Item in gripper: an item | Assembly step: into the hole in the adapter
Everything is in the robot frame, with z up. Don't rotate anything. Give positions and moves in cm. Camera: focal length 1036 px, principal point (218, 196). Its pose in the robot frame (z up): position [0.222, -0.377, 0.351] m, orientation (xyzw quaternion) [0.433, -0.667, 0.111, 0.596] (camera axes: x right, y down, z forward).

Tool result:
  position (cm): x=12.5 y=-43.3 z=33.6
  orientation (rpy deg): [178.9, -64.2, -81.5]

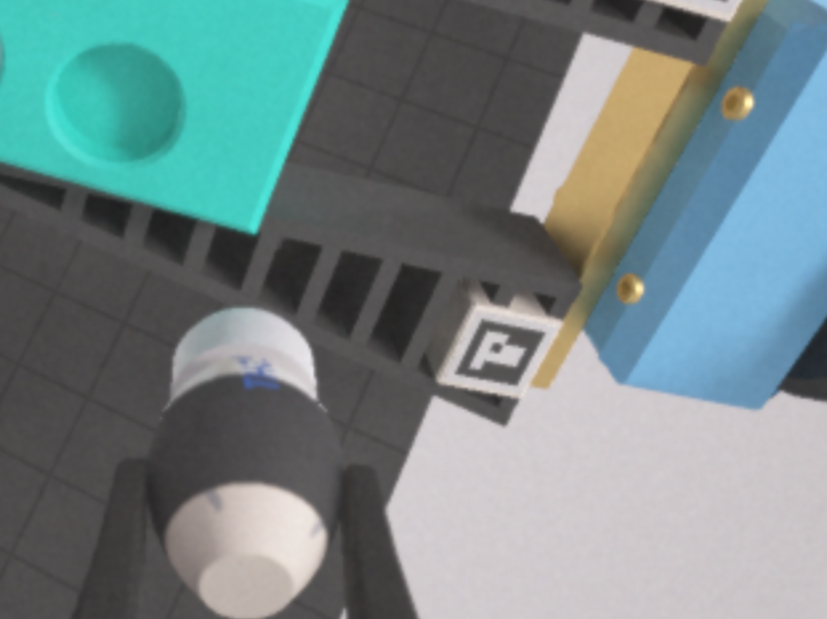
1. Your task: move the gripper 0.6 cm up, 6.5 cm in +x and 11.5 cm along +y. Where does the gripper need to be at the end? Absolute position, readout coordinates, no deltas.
x=19.0 y=-31.8 z=34.2
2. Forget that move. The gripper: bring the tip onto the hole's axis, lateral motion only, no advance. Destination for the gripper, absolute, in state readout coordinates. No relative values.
x=14.5 y=-43.0 z=31.6
